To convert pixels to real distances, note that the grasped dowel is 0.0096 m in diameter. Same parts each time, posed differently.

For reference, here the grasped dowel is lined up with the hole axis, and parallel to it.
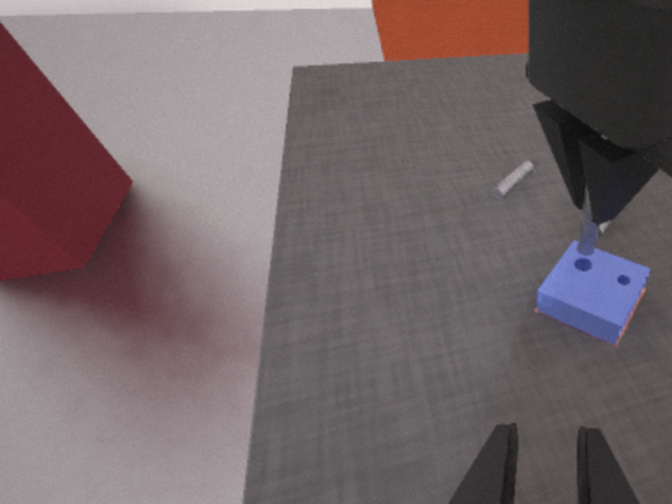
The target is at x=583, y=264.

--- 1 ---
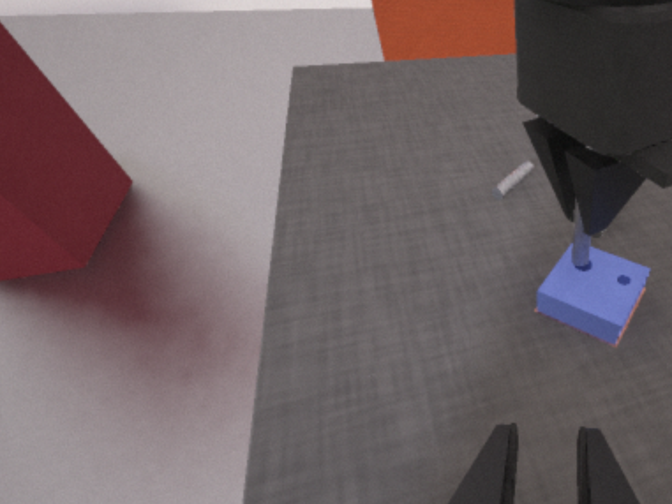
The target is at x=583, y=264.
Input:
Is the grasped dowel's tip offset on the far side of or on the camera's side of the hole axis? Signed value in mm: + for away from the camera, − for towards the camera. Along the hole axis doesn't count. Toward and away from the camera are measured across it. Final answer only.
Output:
-1.6
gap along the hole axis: 4.3 mm

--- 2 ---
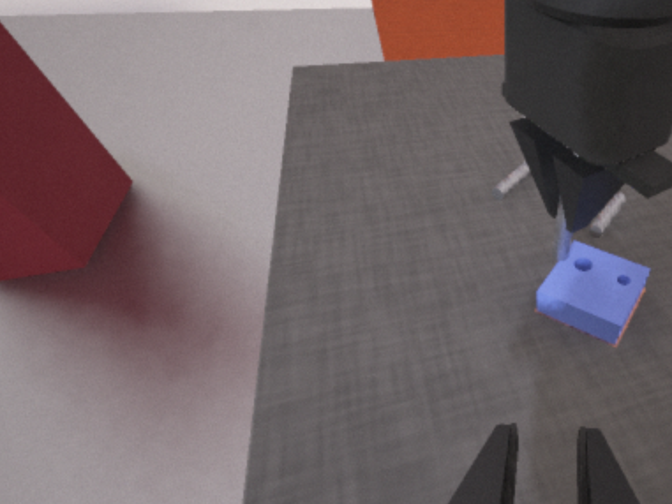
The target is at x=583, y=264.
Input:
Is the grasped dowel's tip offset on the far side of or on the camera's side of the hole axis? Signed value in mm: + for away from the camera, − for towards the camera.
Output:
+4.7
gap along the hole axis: 0.4 mm

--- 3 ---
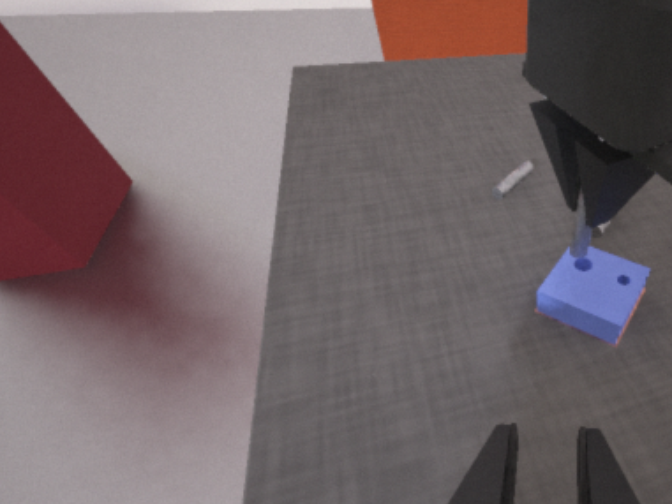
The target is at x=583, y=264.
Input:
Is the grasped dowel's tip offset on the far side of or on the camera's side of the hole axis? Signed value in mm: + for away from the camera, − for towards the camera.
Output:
-3.2
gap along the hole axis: 11.6 mm

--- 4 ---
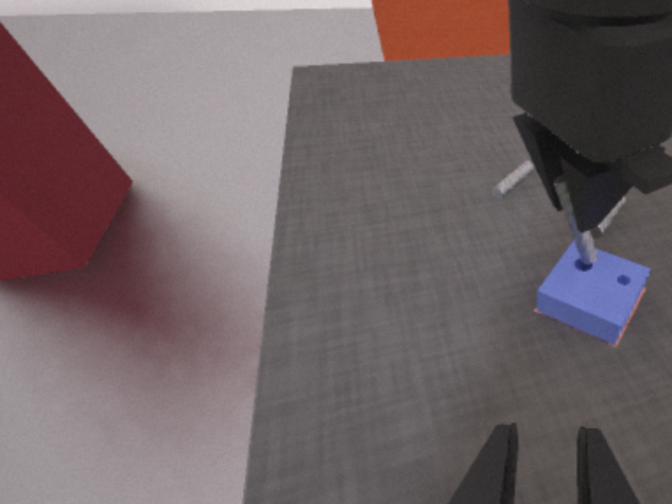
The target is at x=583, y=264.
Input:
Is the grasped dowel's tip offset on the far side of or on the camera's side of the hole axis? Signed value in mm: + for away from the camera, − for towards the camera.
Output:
+2.9
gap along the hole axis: 2.2 mm

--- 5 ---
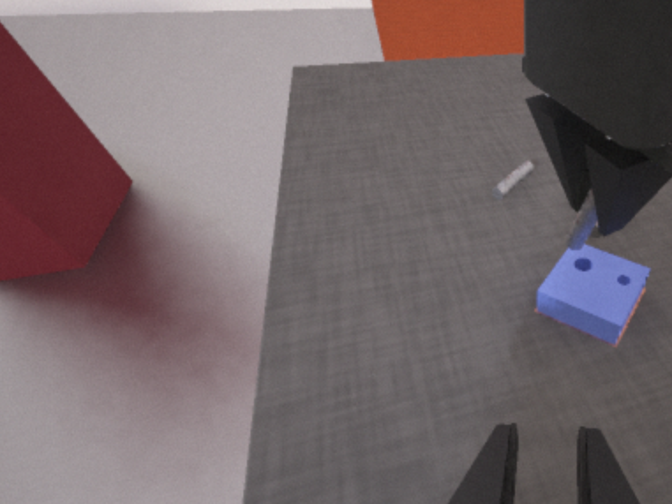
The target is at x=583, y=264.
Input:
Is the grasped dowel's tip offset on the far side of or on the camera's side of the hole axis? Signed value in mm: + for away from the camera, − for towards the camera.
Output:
-4.7
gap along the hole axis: 19.3 mm

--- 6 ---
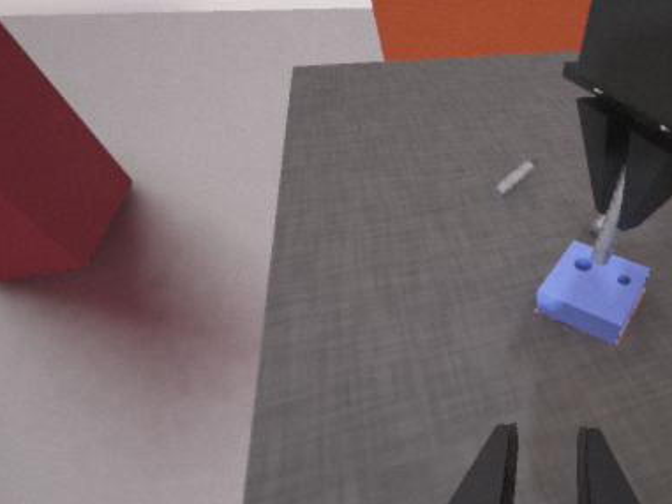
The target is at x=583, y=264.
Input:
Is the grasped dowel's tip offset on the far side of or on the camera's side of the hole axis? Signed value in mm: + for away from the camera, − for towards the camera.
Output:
-6.9
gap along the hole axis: 12.5 mm

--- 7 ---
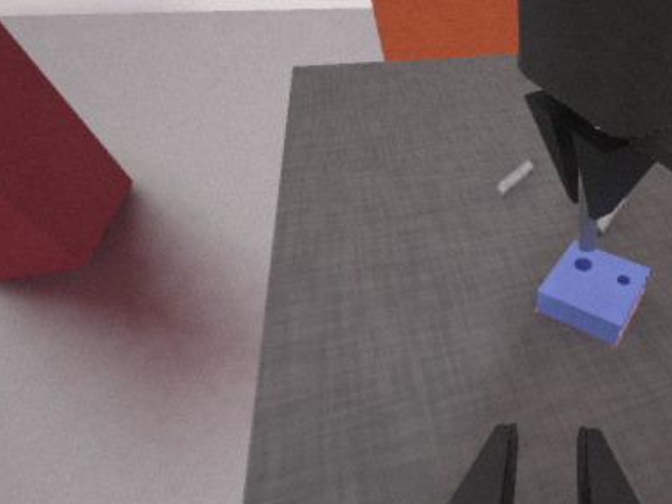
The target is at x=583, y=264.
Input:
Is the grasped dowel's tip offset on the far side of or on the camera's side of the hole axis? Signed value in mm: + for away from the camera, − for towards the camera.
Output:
-2.5
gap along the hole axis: 16.1 mm
